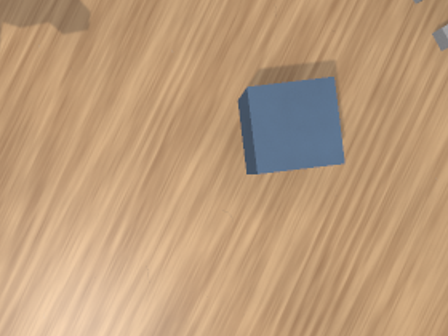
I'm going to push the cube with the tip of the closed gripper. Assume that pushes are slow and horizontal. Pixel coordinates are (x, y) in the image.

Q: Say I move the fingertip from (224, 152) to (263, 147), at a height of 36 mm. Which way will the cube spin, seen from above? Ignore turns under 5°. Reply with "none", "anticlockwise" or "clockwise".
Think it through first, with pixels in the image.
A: In the image, it goes mostly right.
The center of mass is at (287, 129).
The push's line passes below the center of mass.
Pushing right, below the center of mass, turns it counterclockwise.
Answer: anticlockwise
